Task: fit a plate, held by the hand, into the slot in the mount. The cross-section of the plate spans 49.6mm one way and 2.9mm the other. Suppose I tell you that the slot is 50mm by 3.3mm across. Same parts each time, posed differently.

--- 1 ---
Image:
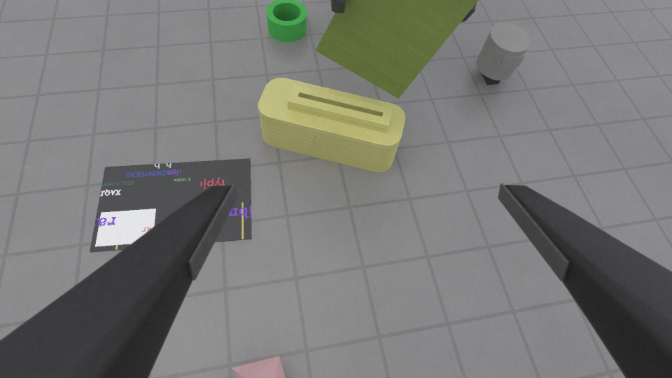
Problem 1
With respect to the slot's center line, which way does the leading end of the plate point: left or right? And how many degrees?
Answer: left, 22°
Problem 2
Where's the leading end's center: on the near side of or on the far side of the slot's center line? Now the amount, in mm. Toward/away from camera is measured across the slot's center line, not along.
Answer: near side, 1.0 mm
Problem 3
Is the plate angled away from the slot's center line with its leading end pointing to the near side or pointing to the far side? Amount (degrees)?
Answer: near side, 9°
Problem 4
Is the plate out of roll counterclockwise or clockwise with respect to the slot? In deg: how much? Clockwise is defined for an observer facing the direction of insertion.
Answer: clockwise, 1°

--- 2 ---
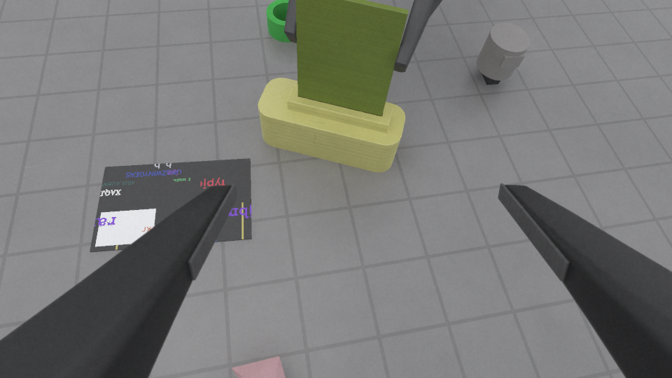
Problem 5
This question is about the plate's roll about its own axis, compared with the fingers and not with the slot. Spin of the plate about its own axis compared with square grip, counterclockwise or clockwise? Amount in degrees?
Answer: counterclockwise, 4°
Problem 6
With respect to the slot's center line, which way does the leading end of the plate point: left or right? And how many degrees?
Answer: 0°
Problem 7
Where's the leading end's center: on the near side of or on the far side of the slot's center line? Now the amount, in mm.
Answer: 0.0 mm
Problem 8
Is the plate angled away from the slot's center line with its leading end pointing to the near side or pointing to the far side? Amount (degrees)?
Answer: 0°
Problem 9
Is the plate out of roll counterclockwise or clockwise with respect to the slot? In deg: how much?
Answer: 0°

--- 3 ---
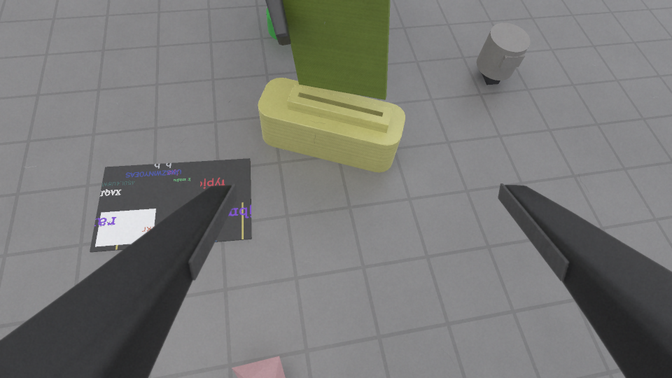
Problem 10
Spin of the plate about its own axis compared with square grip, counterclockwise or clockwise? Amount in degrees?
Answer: clockwise, 26°
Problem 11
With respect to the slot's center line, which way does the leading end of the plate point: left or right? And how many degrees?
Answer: right, 8°
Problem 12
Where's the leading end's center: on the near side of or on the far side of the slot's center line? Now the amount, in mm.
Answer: near side, 0.1 mm
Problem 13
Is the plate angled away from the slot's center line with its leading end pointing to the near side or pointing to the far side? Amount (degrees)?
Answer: near side, 2°
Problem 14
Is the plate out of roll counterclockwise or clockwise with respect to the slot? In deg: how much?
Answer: clockwise, 4°

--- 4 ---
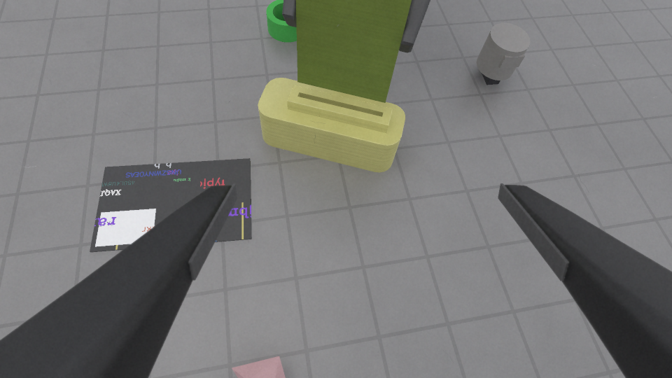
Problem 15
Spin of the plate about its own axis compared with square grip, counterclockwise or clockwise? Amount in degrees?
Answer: 0°
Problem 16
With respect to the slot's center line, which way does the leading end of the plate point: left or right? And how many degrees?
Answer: 0°
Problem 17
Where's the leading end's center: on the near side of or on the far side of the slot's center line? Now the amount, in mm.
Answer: 0.0 mm
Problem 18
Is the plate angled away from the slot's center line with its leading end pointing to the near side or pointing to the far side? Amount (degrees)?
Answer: 0°
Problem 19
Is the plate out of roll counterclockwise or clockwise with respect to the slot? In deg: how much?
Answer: 0°

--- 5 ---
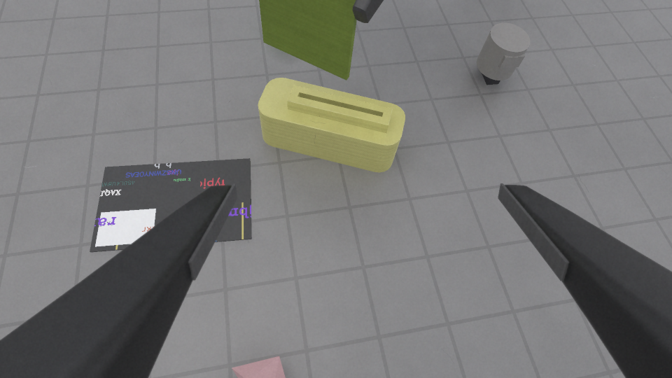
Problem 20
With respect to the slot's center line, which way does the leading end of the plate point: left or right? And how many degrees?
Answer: 0°
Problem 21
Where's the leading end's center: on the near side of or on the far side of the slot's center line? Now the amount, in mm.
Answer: far side, 3.9 mm
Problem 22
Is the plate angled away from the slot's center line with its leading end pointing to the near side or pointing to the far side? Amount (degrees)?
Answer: 0°
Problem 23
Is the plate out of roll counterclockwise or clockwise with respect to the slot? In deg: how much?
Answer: clockwise, 15°

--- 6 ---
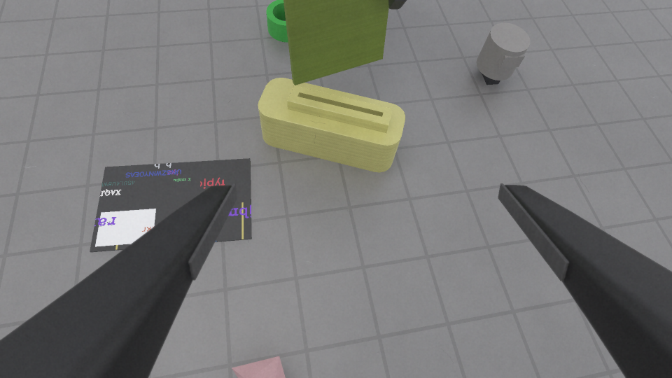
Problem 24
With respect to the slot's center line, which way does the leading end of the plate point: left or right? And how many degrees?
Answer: right, 4°
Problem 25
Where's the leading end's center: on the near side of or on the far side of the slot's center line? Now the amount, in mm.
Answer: near side, 0.7 mm
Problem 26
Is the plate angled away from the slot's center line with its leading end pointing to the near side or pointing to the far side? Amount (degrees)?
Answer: near side, 4°
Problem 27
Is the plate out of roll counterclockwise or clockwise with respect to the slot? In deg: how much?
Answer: counterclockwise, 38°
